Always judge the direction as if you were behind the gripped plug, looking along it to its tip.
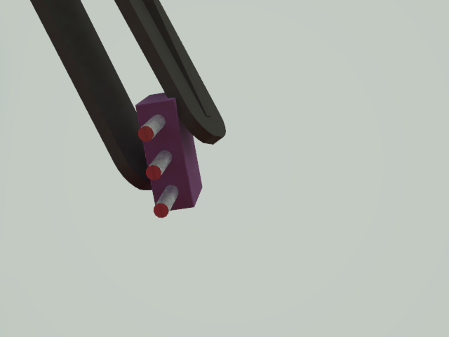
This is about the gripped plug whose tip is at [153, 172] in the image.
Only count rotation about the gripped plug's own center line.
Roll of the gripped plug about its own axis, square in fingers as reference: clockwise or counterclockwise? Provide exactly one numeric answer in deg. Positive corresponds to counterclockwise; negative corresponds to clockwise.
29
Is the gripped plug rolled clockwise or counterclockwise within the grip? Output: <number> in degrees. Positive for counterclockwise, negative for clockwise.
29
